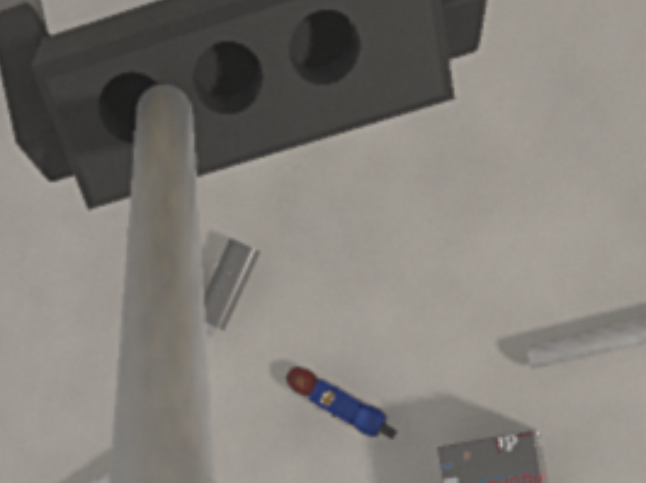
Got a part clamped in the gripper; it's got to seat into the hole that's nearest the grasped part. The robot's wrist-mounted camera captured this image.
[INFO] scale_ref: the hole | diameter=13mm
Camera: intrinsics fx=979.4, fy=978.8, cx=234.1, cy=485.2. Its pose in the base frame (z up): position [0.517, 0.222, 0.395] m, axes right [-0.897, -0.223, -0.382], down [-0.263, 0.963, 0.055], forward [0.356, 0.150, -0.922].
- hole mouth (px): (133, 108)
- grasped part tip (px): (164, 113)
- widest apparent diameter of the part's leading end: 57 px
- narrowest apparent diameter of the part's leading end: 55 px
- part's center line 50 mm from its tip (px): (164, 224)
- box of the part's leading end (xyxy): [136, 84, 192, 140]
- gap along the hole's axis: 2.3 mm
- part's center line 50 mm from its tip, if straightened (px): (164, 221)
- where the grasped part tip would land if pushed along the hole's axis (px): (164, 109)
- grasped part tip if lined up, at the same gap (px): (133, 112)

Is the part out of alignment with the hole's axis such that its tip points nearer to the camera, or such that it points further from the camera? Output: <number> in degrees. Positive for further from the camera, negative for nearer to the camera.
-0.5

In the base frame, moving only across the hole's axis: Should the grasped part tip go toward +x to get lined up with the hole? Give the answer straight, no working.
yes

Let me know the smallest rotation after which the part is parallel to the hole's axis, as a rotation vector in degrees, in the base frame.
[0, 0, 0]

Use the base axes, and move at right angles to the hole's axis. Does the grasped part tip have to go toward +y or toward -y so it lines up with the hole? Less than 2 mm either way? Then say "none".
none
